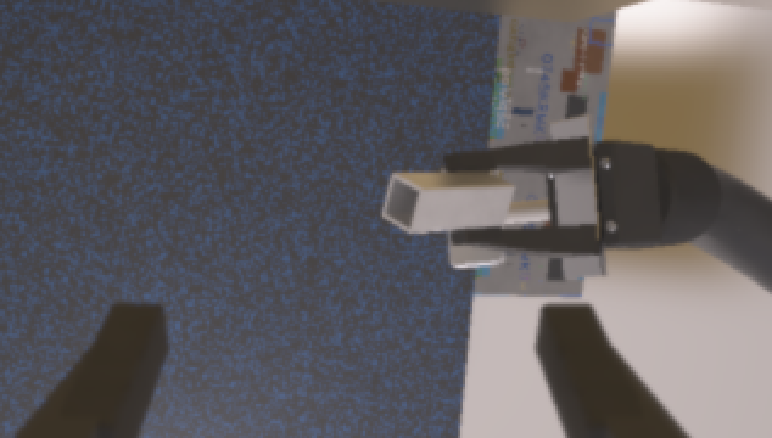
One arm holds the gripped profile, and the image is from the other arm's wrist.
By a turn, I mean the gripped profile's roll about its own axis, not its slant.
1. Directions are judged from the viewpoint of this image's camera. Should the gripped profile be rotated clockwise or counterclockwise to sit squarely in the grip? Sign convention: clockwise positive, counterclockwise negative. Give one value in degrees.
-29
